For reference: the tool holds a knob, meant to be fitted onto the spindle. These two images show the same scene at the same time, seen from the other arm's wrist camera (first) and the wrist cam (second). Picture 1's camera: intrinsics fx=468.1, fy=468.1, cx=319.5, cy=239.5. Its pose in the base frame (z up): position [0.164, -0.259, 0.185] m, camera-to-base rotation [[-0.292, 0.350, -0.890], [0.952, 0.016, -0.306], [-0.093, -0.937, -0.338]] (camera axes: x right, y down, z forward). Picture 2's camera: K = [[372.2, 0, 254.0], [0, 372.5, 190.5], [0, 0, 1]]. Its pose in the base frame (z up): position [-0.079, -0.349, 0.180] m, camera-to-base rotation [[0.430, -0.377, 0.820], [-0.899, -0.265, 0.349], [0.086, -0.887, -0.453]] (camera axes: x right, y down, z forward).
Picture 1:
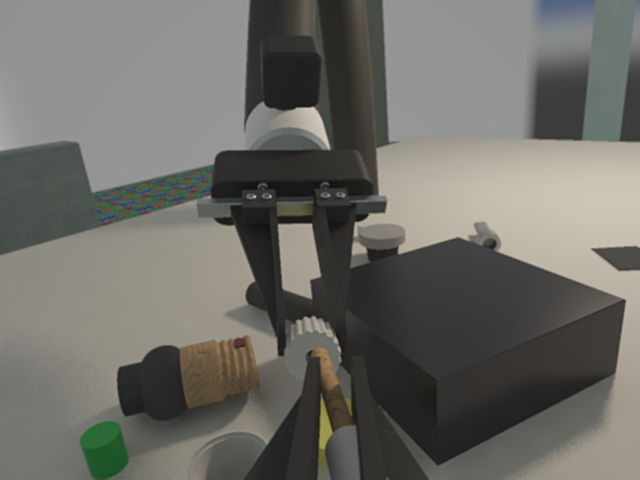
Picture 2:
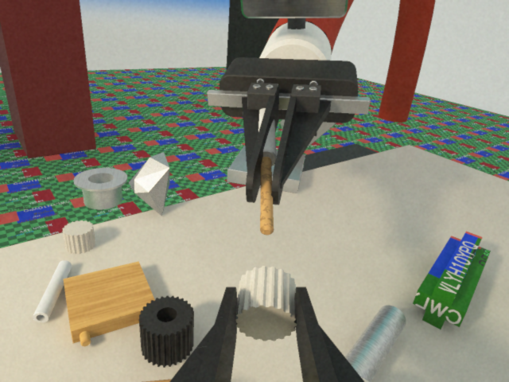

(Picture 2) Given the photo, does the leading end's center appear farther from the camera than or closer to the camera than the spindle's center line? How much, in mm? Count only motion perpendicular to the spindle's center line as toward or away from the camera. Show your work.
Picture 2: leading end at (267, 284), spindle at (267, 232)
Picture 1: leading end at (313, 357), spindle at (319, 353)
Let g be the gap along the axis, d the offset away from picture 2's camera, and s the offset to the right in picture 2
s ≈ -0.1 mm
In picture 2 it looks 19.5 mm out along the axis: 0.69 g + 0.72 d = 19.5
In picture 1 it looks -0.6 mm out along the axis: 0.39 g - 0.88 d + 0.26 s = -0.6
Solving: g = 18.9 mm, d = 9.0 mm
Final answer: Farther, 9.0 mm
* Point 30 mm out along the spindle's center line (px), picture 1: (309, 324)
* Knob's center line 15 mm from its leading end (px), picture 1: (310, 342)
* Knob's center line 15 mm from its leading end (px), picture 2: (265, 320)
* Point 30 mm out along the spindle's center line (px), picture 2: (267, 294)
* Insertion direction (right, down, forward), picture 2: [0.02, -0.61, 0.79]
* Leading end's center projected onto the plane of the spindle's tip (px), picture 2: (267, 248)
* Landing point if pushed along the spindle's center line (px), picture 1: (319, 379)
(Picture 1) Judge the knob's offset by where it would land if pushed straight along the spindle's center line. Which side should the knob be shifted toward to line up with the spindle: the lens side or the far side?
the lens side
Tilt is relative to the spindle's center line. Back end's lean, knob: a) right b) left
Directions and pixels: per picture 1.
a
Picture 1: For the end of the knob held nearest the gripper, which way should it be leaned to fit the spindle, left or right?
left
